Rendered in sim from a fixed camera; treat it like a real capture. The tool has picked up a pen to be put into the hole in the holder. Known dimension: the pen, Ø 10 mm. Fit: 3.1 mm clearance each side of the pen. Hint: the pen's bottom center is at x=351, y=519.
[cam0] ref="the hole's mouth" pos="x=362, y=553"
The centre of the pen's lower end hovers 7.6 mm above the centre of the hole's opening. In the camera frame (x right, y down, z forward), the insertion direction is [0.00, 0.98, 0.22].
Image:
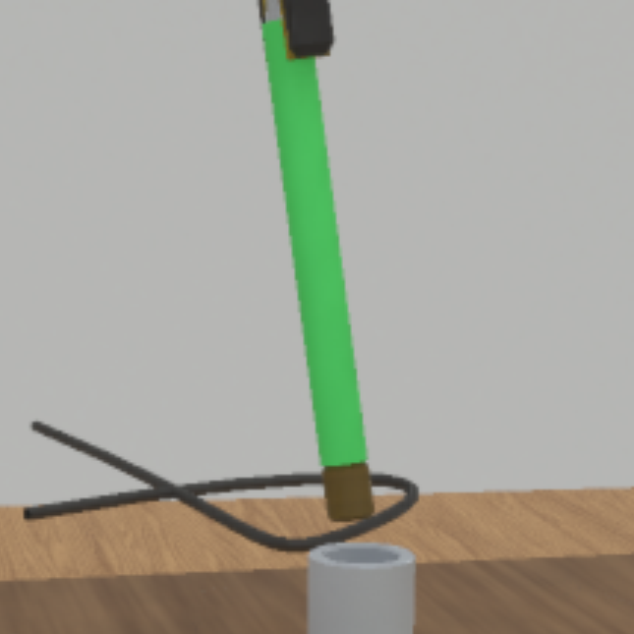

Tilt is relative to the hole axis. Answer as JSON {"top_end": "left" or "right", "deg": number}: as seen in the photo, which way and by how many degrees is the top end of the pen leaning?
{"top_end": "left", "deg": 9}
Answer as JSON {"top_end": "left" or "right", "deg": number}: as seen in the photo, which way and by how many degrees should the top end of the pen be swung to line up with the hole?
{"top_end": "right", "deg": 9}
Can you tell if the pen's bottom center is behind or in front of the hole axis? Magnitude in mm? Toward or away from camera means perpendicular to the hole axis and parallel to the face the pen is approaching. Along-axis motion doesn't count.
Can't tell exactly from this view: somewhere between 4.0 mm in front and 7.0 mm behind. I'd look again from closer, or from another side.
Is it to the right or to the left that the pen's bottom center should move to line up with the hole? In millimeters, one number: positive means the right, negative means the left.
+2.3
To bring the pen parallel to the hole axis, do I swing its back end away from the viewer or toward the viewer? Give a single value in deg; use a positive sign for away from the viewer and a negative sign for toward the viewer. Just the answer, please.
-6
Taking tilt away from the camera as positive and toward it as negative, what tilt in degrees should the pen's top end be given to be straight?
-6°
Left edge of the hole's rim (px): x=323, y=553
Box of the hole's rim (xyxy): [324, 545, 400, 562]
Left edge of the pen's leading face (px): x=333, y=521
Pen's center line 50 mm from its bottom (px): x=320, y=282
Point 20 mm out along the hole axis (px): x=364, y=461
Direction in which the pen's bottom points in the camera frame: [0.14, 0.99, 0.10]
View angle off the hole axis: 77°
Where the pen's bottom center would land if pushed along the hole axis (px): x=351, y=554
